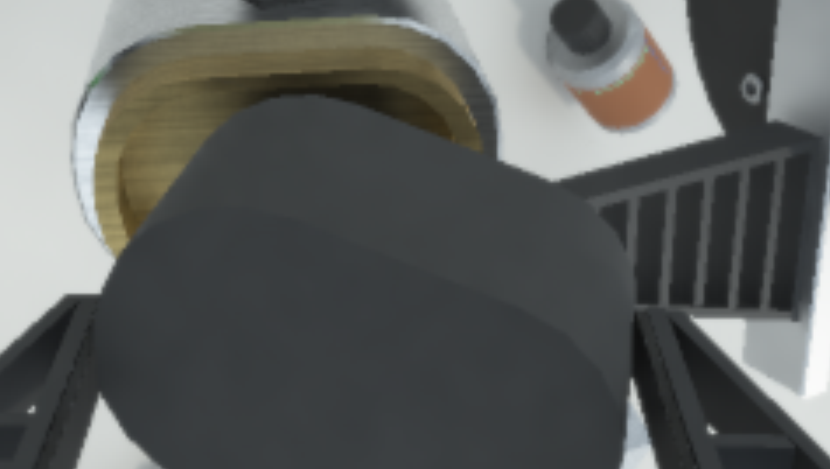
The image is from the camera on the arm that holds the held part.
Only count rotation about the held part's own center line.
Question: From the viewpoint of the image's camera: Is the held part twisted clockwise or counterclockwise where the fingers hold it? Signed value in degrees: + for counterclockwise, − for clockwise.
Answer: -17
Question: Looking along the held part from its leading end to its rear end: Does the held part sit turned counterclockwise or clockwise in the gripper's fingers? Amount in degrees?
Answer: counterclockwise, 17°
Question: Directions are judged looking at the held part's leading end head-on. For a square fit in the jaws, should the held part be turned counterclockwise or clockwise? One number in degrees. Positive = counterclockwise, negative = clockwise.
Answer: -17
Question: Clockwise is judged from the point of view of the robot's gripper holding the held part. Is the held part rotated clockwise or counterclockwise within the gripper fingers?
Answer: clockwise
